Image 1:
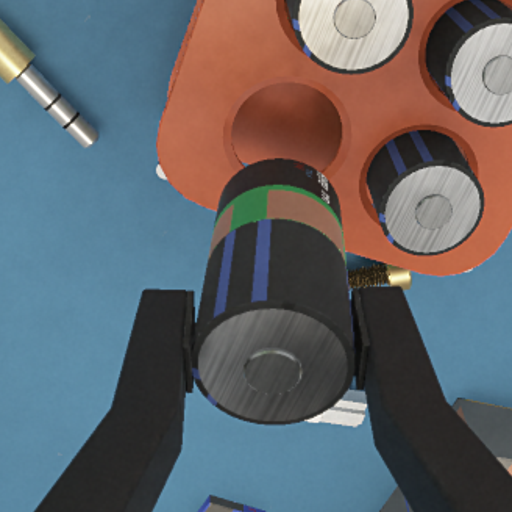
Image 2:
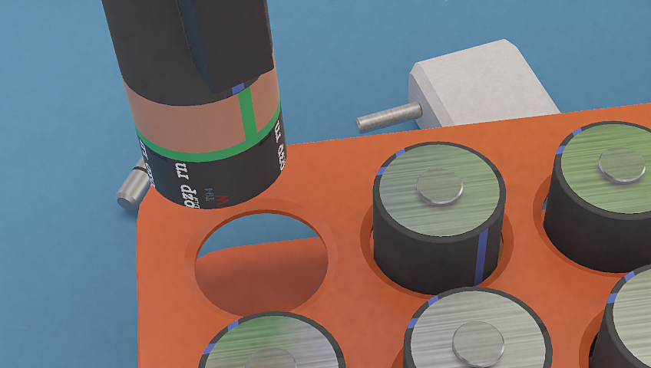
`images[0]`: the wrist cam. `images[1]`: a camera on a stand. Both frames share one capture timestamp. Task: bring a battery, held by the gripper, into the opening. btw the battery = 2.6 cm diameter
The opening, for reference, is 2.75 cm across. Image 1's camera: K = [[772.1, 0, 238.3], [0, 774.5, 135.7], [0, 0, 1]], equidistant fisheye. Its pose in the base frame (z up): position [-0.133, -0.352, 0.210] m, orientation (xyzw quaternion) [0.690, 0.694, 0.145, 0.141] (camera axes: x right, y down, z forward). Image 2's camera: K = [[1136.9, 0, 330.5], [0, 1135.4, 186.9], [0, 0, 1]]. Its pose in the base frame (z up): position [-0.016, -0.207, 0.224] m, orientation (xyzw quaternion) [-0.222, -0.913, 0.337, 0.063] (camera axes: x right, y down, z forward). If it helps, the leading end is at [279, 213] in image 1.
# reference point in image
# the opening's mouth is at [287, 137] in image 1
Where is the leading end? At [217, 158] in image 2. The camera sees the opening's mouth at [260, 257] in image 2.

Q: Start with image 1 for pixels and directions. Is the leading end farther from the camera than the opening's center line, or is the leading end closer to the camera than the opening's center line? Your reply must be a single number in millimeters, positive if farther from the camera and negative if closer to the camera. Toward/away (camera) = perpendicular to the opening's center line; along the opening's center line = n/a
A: 4

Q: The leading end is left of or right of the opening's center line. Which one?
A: Left
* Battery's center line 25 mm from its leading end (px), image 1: [276, 279]
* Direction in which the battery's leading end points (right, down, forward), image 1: [0.06, -0.40, 0.92]
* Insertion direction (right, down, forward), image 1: [0.00, -0.40, 0.92]
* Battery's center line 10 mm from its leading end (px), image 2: [209, 119]
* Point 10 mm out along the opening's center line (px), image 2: [256, 227]
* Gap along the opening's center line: 30 mm
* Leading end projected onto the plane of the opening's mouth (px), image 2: [233, 254]
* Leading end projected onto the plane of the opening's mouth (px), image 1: [272, 154]
